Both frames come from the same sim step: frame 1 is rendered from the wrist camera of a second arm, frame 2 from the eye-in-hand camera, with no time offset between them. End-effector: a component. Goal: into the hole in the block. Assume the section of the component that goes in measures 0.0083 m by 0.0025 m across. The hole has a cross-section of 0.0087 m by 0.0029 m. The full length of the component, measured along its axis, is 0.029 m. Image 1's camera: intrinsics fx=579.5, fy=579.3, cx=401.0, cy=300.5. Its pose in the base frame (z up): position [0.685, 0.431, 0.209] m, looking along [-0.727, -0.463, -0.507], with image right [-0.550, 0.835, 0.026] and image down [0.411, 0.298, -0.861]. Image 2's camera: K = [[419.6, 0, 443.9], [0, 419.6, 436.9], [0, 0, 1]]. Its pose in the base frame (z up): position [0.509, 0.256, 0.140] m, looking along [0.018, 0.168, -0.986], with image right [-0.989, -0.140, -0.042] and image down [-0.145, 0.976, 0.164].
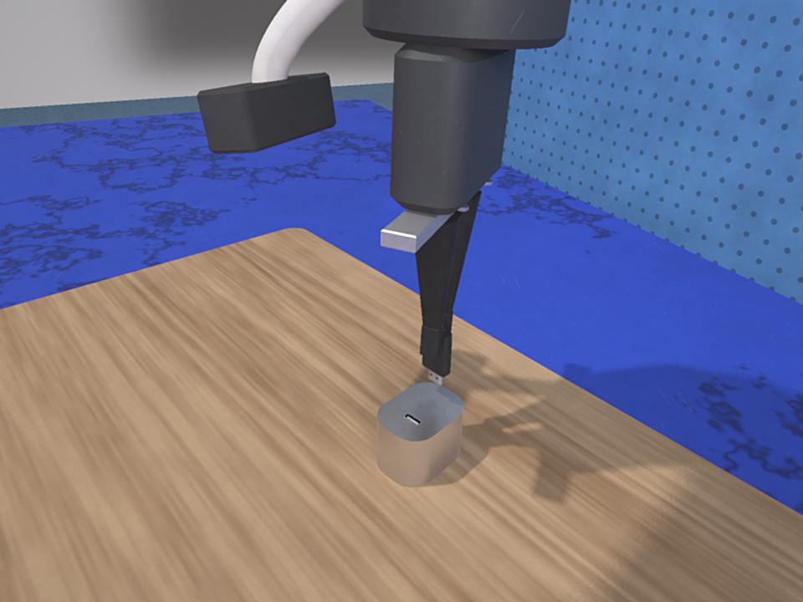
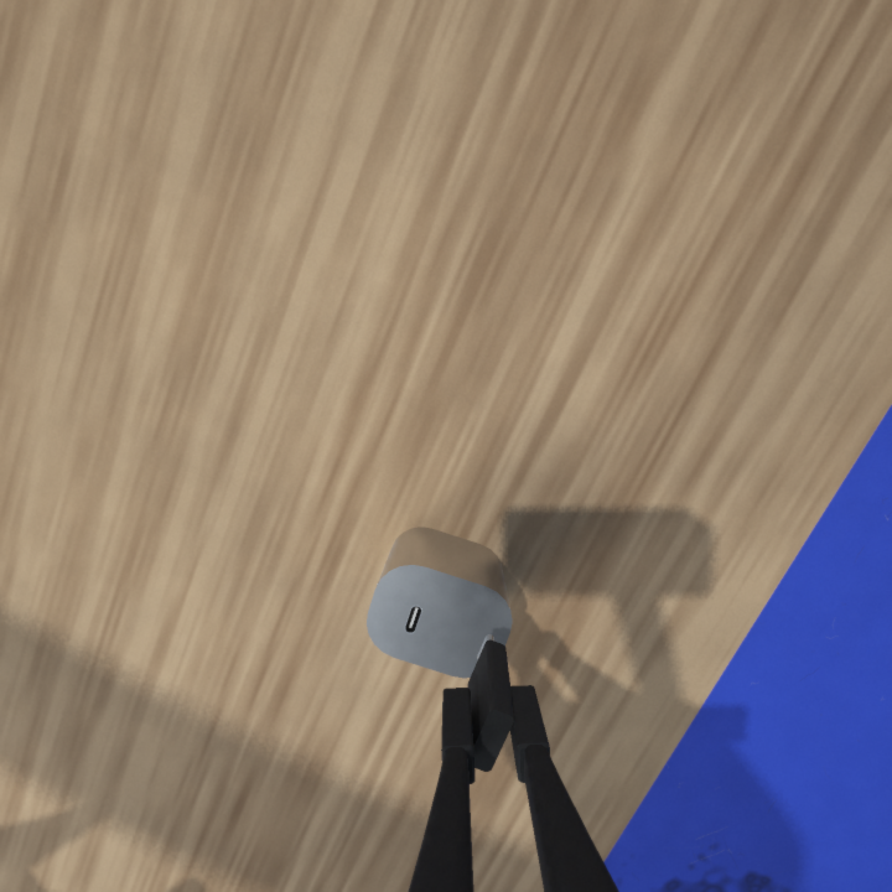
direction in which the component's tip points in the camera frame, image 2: [0.07, -0.15, 0.99]
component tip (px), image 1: [435, 380]
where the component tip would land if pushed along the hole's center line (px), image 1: [434, 394]

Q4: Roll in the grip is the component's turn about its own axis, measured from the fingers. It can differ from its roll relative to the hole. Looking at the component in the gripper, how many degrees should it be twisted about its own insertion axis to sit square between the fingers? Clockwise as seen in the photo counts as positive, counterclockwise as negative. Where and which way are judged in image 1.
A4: -24°

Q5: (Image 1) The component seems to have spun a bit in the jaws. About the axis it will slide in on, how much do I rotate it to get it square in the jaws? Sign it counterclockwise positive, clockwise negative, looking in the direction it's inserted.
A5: 24°
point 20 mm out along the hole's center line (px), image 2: [403, 668]
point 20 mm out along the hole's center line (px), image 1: [414, 384]
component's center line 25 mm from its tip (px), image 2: [489, 723]
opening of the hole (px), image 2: [413, 619]
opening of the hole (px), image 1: [412, 419]

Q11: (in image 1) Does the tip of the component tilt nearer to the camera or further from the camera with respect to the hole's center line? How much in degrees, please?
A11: further, 1°

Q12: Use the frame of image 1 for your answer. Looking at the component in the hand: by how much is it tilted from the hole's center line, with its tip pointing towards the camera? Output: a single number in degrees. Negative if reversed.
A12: -1
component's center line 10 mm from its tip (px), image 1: [436, 363]

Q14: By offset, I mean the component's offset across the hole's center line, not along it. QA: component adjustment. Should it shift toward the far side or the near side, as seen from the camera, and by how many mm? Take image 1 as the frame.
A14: Near side, 18 mm

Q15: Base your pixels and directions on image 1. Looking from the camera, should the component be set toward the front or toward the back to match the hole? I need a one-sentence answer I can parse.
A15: It should be set toward the front.
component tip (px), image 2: [485, 647]

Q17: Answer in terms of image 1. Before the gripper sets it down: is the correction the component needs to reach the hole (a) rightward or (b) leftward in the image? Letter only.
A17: b

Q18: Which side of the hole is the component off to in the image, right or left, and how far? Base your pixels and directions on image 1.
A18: Right, 9 mm
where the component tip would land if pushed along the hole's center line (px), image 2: [484, 628]
